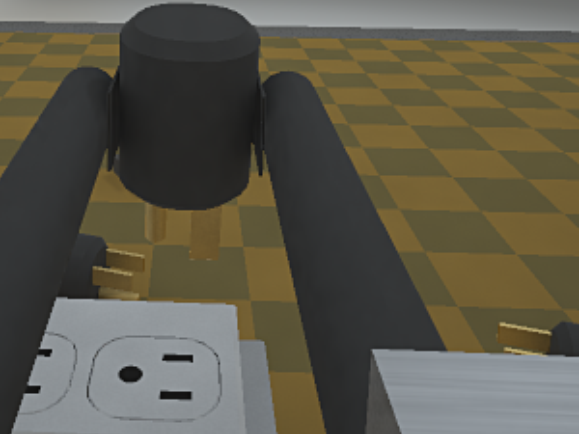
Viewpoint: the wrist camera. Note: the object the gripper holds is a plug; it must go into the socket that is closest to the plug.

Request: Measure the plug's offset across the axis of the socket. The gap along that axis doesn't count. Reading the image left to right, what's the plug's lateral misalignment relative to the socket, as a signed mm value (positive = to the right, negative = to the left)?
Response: +5.6 mm

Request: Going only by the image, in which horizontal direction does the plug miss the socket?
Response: Rightward

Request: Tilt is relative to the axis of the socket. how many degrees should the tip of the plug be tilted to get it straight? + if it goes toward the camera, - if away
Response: +9°

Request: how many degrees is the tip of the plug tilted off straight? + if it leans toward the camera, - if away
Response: -9°

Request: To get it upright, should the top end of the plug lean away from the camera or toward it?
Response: away
